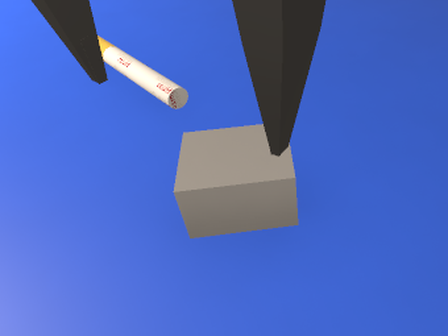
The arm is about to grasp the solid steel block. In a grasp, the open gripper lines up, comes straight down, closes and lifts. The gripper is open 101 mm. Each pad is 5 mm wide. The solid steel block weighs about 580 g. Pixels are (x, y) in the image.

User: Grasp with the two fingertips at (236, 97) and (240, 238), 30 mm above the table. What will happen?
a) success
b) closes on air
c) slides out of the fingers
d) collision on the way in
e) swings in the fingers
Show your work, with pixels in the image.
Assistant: Way in: clear.
The fingers overlap it by 3 mm from their tips.
Width at the pads: 41 mm
Once gripped, the pads press on it head-on.
Weight: about 580 g
Center of mass: (239, 178), 1 mm horizontally from the middle of where it's gripped
The pads can hold that.
Answer: a
